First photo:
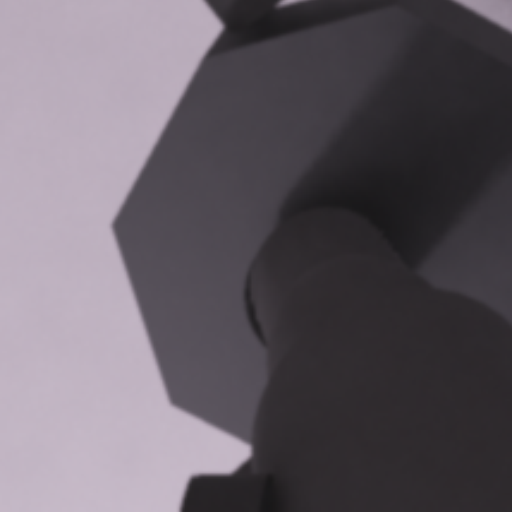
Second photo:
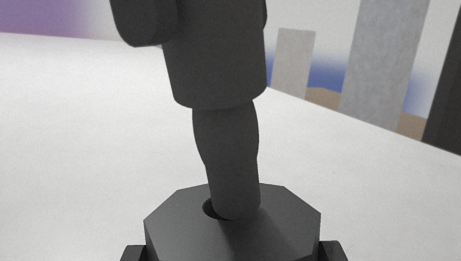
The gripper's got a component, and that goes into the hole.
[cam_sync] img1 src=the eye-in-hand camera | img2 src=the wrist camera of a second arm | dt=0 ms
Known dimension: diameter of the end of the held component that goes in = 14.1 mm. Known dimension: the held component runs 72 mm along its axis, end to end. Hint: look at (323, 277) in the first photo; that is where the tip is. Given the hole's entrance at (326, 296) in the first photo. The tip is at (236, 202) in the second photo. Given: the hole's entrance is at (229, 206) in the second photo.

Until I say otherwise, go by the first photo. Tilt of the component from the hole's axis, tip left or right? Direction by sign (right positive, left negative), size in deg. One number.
-13
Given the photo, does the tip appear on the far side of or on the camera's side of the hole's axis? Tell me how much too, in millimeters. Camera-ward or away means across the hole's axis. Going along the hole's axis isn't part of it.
camera's side, 2.7 mm
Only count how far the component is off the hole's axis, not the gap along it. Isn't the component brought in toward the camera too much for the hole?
Yes
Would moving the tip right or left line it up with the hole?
right
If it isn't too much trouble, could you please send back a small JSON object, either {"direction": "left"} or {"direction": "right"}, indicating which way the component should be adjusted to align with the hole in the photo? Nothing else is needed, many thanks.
{"direction": "right"}
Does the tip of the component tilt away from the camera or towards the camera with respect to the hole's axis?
away
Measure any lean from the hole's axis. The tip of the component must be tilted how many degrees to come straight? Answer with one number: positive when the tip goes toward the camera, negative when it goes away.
+7°
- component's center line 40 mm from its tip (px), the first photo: (415, 458)
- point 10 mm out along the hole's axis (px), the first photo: (316, 341)
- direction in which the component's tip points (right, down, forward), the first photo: [-0.26, -0.10, 0.96]
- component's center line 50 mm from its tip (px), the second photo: (211, 29)
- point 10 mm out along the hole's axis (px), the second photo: (228, 174)
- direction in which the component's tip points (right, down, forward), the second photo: [0.12, 0.85, 0.51]
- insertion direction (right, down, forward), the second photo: [0.02, 0.96, 0.29]
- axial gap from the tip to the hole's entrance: 1.9 mm
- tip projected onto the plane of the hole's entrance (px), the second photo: (237, 208)
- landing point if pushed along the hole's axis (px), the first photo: (324, 269)
